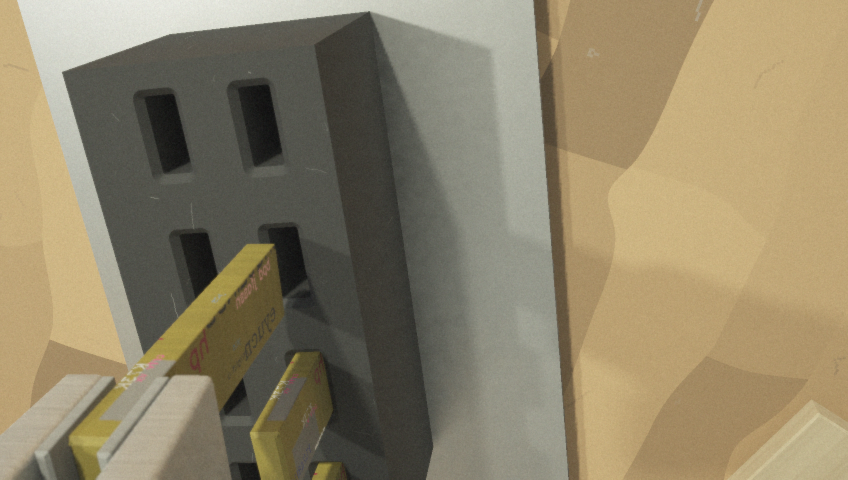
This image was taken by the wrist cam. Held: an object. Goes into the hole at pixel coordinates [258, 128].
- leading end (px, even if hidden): [267, 278]

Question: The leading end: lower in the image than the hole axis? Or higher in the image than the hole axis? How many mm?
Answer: 30 mm lower

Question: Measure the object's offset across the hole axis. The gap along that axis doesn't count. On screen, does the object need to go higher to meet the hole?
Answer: Yes
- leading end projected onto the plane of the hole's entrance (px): [277, 264]

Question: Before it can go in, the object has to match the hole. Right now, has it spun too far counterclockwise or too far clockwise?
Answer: clockwise

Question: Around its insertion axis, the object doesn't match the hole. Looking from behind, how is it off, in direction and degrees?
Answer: Clockwise by 3°

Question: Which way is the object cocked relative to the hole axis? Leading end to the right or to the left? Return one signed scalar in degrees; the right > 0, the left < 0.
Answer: 0
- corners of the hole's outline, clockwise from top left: [234, 89], [266, 85], [282, 167], [251, 170]

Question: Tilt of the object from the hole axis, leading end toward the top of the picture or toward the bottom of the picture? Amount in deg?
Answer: 1° down
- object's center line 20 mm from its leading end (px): [232, 322]
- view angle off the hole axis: 25°
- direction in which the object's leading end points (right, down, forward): [0.15, -0.37, 0.92]
